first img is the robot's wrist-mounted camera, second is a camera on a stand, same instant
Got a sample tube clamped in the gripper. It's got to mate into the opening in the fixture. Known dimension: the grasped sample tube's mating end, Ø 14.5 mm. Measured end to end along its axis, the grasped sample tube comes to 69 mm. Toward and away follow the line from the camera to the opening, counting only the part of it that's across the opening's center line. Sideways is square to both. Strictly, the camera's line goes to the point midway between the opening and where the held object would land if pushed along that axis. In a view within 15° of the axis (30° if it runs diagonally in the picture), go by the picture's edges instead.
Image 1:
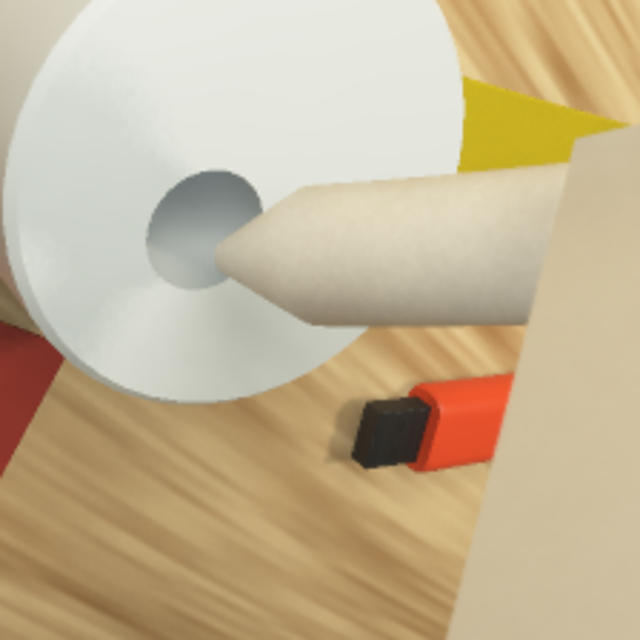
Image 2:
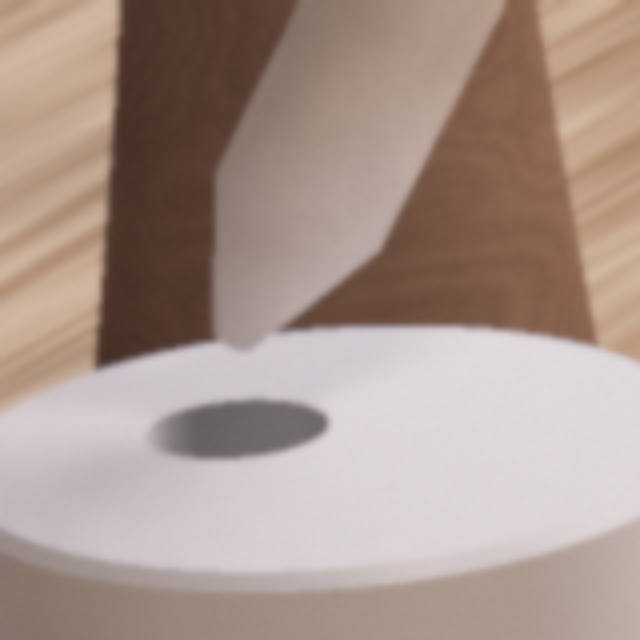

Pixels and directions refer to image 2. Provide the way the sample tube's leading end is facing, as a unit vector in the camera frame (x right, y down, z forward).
[-0.33, 0.70, 0.63]
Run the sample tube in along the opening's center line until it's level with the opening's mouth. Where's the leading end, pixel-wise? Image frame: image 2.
(238, 422)
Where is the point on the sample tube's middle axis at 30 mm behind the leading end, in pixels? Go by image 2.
(389, 27)
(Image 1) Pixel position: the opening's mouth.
(206, 230)
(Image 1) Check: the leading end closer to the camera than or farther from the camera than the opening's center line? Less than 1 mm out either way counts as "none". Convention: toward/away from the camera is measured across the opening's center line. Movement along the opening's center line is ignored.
Closer
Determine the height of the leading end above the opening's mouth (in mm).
7 mm
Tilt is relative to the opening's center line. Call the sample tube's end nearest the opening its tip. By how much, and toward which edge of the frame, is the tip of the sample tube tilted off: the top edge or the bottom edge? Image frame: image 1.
29° toward the bottom edge
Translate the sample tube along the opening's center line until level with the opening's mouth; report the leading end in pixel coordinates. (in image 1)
(194, 228)
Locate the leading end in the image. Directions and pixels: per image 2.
(233, 338)
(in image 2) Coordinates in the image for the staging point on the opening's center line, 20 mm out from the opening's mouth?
(223, 190)
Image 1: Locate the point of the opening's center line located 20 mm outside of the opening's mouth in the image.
(302, 314)
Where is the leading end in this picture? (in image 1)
(226, 257)
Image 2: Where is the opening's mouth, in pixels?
(237, 429)
